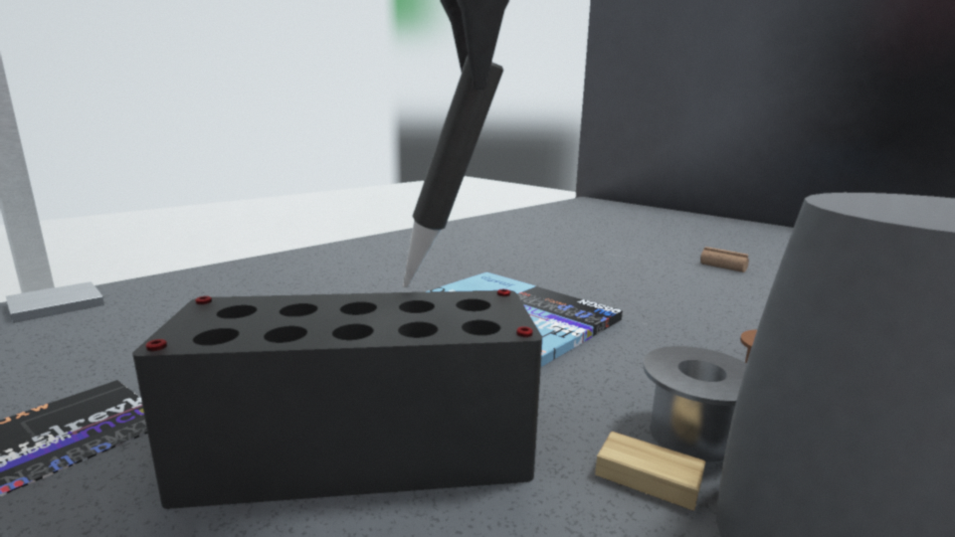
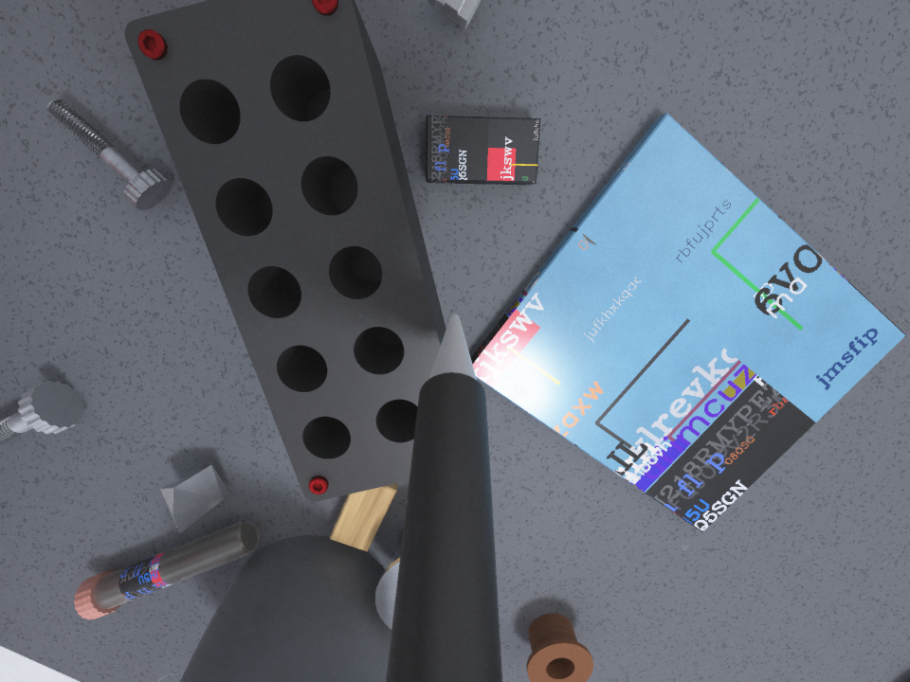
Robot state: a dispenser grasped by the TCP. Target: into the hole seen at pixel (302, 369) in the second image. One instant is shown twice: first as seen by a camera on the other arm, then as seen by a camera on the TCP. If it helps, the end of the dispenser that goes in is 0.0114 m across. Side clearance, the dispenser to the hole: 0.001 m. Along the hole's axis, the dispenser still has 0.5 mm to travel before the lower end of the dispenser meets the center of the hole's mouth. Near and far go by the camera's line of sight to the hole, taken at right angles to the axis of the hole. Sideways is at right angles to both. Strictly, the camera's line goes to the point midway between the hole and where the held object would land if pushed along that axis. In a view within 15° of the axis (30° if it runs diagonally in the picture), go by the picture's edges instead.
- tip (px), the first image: (405, 286)
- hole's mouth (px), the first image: (418, 329)
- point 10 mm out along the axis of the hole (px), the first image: (417, 301)
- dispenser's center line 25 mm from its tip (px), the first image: (424, 232)
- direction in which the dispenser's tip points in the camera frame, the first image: [-0.36, 0.87, 0.35]
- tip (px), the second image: (454, 317)
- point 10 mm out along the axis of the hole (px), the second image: (289, 383)
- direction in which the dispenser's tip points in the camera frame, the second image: [0.02, -0.60, 0.80]
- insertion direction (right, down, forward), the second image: [-0.03, -0.28, 0.96]
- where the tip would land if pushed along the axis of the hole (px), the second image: (454, 317)
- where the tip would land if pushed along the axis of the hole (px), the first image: (405, 287)

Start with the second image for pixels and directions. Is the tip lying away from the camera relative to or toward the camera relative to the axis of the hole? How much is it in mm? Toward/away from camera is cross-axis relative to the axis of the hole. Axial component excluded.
30 mm toward

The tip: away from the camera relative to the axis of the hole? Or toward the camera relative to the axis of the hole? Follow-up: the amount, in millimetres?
30 mm toward

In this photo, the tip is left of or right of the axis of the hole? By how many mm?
30 mm right

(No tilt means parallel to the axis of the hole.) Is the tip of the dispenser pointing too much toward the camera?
Yes

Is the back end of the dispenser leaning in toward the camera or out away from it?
away
